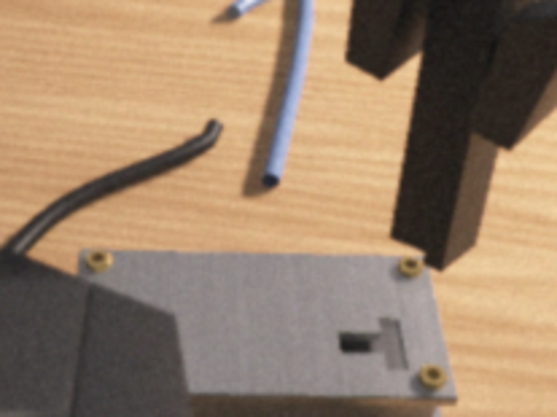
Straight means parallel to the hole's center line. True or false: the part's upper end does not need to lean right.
false
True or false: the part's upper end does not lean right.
true
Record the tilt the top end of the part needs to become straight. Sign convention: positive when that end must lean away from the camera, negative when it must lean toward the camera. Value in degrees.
-14°
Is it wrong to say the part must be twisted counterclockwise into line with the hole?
No
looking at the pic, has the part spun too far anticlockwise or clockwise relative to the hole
clockwise
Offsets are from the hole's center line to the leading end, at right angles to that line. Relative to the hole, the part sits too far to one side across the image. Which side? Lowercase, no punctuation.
right
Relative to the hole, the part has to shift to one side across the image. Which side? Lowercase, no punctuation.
left
